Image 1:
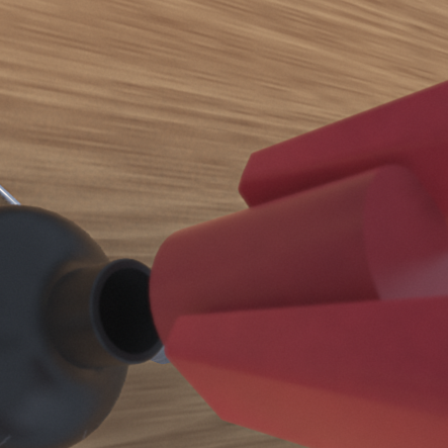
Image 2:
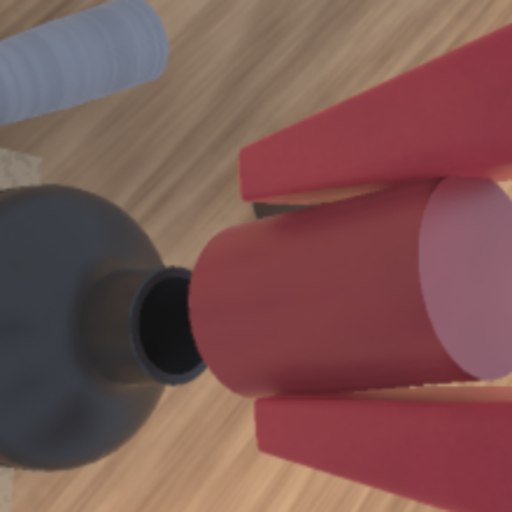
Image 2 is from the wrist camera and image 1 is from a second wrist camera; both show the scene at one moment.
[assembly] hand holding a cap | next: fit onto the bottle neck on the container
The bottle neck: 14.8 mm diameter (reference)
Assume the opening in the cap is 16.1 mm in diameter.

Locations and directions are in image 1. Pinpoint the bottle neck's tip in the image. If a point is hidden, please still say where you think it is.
[132, 310]

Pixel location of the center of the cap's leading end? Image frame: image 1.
[202, 304]

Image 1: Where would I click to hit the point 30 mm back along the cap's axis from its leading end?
[401, 256]

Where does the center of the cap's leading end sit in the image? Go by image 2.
[252, 311]

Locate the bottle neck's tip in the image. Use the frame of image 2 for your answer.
[177, 325]

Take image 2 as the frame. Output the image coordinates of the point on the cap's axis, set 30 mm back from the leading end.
[468, 276]

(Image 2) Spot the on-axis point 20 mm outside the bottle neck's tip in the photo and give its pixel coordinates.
[295, 323]

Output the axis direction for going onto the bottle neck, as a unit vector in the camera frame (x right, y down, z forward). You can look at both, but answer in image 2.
[-0.68, 0.02, 0.73]

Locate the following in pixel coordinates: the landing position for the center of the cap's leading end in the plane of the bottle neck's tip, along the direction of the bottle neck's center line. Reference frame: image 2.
[192, 313]

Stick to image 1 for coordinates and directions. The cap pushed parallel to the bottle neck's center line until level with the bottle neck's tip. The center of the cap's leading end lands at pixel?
[148, 313]

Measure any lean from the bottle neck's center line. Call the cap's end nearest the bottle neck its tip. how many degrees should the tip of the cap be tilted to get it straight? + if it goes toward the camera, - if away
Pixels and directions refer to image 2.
-2°

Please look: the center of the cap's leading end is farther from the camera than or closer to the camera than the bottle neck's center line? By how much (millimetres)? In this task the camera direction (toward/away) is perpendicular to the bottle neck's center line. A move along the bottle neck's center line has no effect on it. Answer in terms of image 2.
Farther, 3 mm

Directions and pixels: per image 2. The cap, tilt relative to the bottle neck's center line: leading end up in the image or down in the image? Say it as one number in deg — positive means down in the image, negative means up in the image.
5

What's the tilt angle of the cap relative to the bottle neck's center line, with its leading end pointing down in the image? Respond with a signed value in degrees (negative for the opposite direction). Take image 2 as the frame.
5

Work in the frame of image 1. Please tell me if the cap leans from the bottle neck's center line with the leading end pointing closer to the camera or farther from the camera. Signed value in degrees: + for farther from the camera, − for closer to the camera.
-5

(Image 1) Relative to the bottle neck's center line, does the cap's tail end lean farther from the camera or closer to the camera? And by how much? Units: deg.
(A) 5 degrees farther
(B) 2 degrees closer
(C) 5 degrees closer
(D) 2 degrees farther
A
